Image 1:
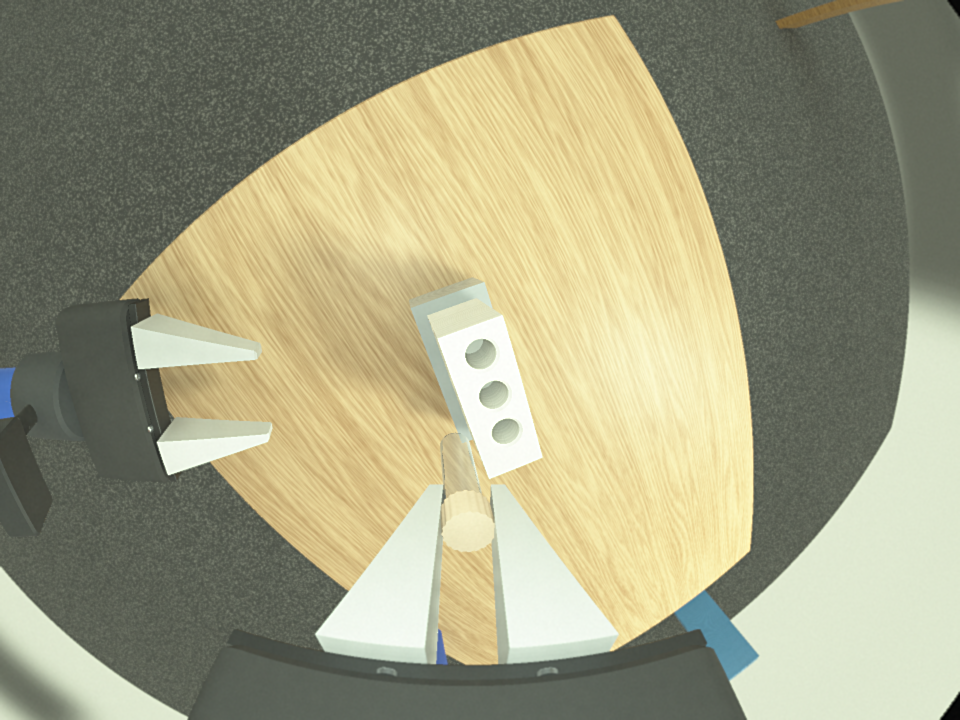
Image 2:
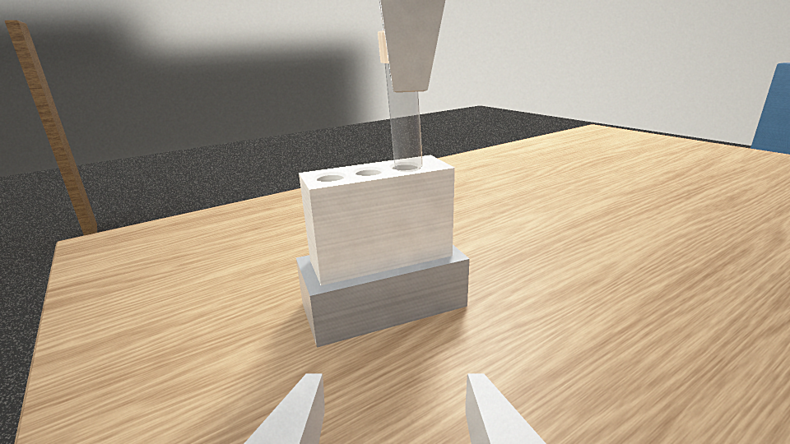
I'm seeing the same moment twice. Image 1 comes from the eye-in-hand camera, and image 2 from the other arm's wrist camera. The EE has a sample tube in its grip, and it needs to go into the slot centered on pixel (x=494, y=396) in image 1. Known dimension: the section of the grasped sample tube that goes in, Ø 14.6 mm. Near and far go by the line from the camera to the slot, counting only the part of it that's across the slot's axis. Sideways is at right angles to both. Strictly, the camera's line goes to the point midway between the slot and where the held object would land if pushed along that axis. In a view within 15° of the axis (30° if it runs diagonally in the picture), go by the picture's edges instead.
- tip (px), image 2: (408, 167)
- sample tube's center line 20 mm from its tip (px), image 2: (405, 129)
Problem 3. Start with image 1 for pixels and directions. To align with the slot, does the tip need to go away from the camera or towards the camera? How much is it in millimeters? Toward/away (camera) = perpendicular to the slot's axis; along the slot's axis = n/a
12 mm towards
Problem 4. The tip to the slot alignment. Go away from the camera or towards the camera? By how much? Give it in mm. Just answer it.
12 mm towards
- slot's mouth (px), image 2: (368, 171)
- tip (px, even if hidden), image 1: (454, 445)
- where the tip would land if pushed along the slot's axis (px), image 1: (452, 438)
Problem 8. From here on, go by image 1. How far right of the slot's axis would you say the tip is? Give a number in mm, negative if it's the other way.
-28
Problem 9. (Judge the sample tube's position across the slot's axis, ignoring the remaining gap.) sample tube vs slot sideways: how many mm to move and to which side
28 mm, right
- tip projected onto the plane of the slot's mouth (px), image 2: (409, 180)
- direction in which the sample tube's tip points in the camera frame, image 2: [0.09, 0.87, 0.48]
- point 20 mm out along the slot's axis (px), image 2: (366, 136)
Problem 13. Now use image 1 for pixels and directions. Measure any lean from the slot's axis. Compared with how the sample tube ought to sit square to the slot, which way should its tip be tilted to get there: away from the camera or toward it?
Toward it
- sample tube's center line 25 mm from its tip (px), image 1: (458, 471)
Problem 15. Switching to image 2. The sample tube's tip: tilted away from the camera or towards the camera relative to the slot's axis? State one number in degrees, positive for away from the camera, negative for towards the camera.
5
